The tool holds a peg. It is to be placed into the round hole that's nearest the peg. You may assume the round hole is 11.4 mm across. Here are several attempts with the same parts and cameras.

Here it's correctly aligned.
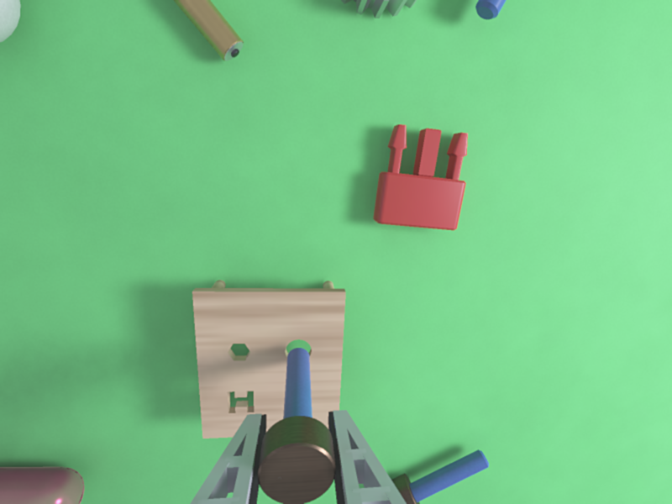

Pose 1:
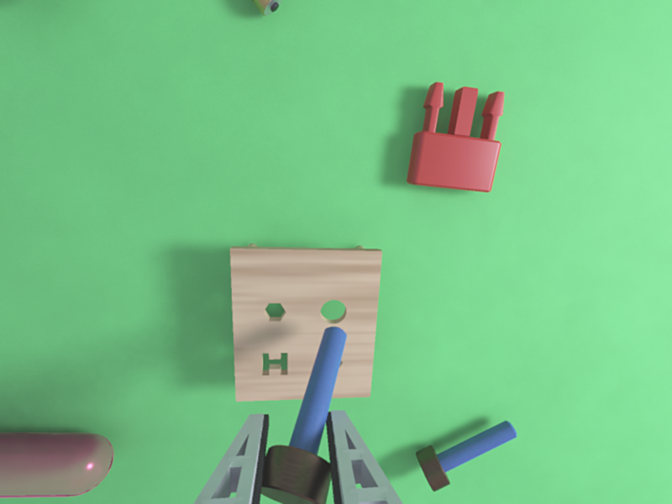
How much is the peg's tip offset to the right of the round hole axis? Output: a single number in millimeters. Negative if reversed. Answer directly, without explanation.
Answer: -0.6
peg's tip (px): (336, 331)
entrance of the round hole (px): (333, 312)
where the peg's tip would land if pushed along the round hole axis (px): (333, 317)

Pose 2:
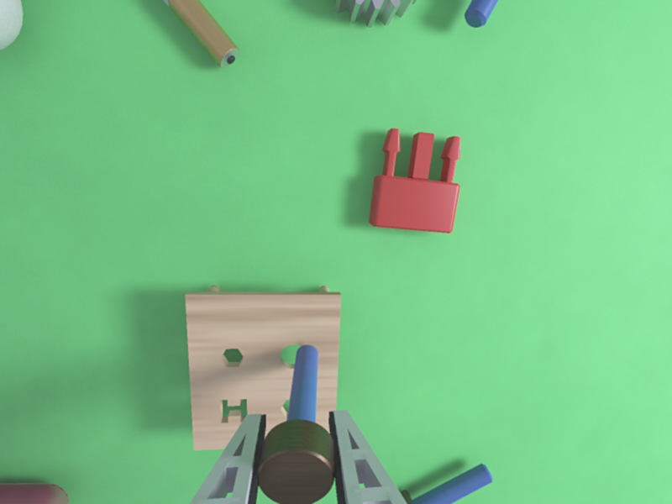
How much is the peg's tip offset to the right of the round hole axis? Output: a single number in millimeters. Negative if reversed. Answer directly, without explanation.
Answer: 6.0
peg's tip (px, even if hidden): (307, 352)
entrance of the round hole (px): (293, 356)
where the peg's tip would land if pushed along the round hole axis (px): (307, 351)
